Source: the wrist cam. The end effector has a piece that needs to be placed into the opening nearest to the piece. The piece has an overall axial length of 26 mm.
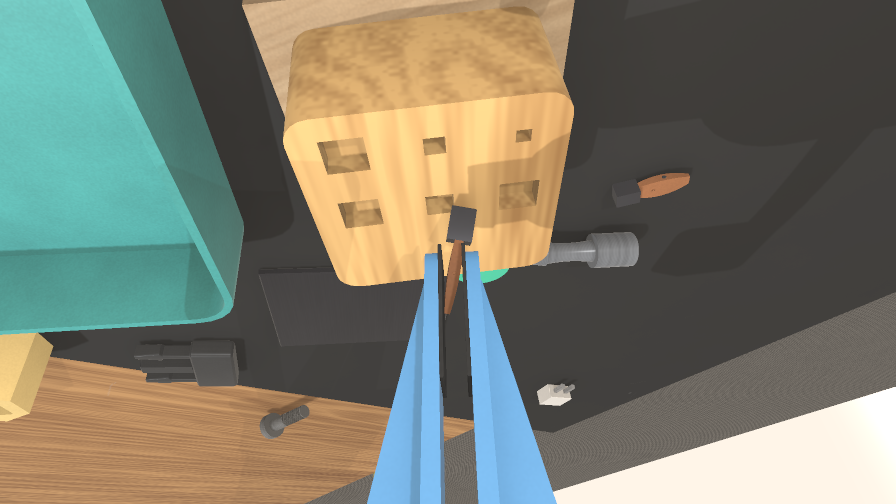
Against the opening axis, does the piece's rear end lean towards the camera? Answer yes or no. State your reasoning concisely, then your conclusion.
If it were straight, the piece would be seen about 50° from end-on
It's seen about 78° from end-on
Its rear end leans 78 - 50 = 28° away from the camera, so its leading end points towards the camera
So: no
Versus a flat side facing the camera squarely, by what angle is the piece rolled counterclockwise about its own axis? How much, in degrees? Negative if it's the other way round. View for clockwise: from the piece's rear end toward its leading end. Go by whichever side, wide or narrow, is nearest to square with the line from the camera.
-2
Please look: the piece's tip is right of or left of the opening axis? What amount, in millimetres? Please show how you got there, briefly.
Leading end at (463, 209), opening at (440, 204)
Gap along the axis ≈ 2.5 mm
Pushed straight in, it lands at (462, 202)
Its miss has a component of 22.4 px right
Scale that way ≈ 3.96 px/mm
Offset = 22.4 / 3.96 = 5.7 mm
So: right, 5.7 mm
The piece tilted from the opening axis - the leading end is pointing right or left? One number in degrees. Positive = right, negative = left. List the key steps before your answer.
Leading end at (463, 209)
20 mm back along its center line: (451, 288)
If it were straight, that would be at (475, 276)
The difference has a component of 25.8 px left
At about 4.23 px/mm, that's 25.8 / 4.23 = 6.1 mm
Its rear end leans asin(6.1 / 20) = 18° that way, so its leading end points right
So: 18
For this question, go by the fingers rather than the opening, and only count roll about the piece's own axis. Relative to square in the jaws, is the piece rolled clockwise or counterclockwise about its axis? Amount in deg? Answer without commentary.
clockwise, 4 degrees
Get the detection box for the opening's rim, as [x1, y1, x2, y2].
[425, 193, 454, 215]
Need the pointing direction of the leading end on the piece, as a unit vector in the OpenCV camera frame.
[0.16, -0.98, 0.13]
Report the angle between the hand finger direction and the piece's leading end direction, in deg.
30 degrees
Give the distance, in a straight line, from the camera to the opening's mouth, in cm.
13.3 cm
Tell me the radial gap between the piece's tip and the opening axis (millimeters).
5.7 mm
